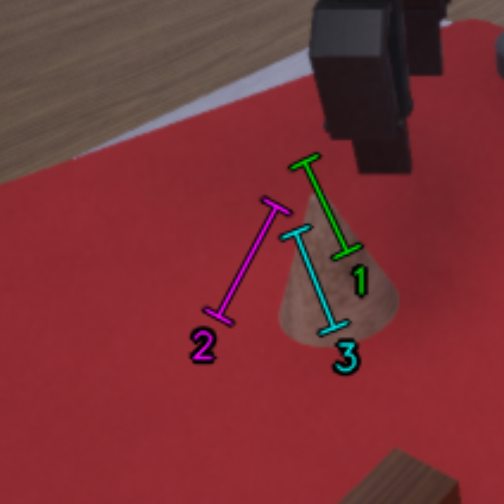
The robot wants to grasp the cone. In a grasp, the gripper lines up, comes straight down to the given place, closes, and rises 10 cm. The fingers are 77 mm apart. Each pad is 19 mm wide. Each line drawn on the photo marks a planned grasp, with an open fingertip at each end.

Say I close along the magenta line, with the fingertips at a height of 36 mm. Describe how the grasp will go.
The fingers miss it, and close on air.
